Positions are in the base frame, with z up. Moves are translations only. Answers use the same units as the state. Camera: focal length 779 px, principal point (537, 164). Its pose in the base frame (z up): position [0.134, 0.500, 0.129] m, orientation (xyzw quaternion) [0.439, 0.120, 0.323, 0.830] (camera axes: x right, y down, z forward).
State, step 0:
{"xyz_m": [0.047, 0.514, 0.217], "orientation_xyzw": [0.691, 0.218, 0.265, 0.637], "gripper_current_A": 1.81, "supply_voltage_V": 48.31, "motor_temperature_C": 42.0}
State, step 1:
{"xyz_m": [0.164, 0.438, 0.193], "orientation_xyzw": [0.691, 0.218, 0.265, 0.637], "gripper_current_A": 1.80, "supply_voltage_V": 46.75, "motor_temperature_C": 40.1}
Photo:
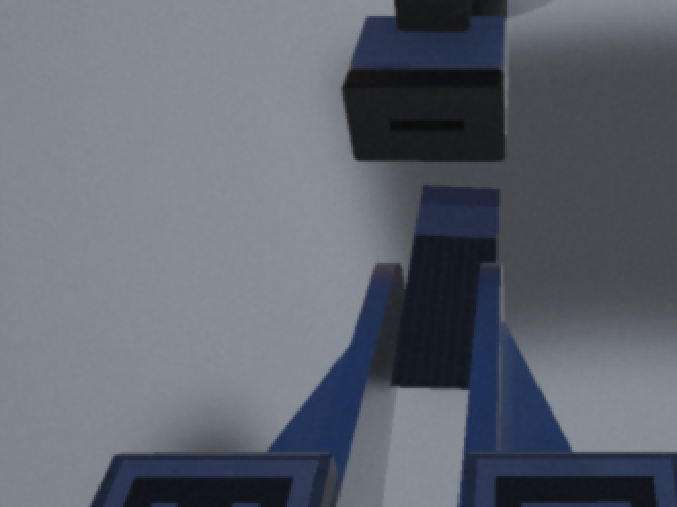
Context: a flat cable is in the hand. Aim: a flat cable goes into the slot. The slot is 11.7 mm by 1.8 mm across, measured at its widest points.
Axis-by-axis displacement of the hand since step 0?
[0.117, -0.076, -0.024]

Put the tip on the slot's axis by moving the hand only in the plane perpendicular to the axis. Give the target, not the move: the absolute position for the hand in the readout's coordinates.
[0.158, 0.433, 0.196]
